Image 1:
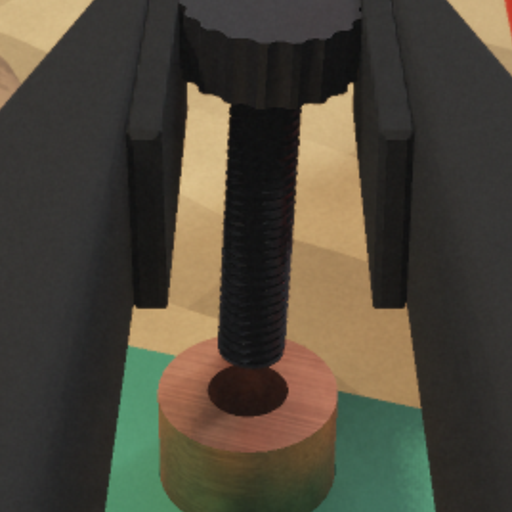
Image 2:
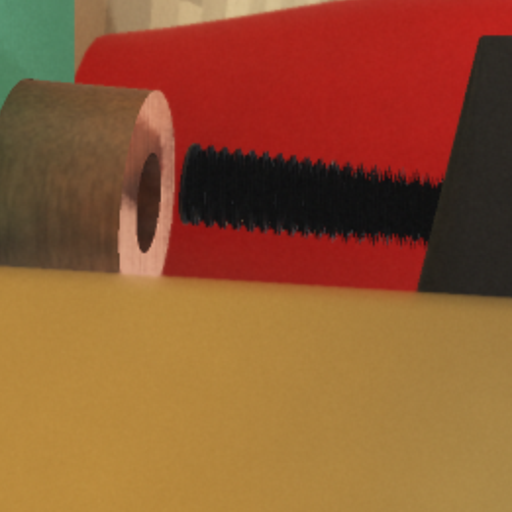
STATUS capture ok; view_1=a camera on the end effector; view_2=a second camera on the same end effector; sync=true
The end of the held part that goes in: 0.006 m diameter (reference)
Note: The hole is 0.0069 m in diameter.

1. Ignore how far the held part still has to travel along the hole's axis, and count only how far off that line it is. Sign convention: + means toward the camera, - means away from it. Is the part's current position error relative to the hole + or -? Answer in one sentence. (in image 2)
The error is -.

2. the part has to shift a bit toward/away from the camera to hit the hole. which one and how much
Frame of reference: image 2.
toward, 3 mm

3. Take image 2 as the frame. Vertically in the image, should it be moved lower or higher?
Lower

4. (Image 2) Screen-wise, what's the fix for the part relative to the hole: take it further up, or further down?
Take it further down on the screen.

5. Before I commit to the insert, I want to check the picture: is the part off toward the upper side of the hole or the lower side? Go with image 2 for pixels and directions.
It's off toward the upper side in the picture.

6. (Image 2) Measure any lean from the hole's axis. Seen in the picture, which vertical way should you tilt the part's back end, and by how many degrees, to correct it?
Up, 2°

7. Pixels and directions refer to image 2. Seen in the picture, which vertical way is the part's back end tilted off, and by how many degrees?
Down, 2°

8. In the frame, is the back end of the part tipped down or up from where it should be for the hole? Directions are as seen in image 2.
down

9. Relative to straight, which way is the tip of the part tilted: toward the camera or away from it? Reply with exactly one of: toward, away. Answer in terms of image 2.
toward

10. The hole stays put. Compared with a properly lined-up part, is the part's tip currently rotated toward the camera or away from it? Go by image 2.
The tip is rotated 2° toward the camera.

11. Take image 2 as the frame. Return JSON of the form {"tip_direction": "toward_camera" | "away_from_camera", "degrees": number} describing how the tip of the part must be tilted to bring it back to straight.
{"tip_direction": "away_from_camera", "degrees": 2}
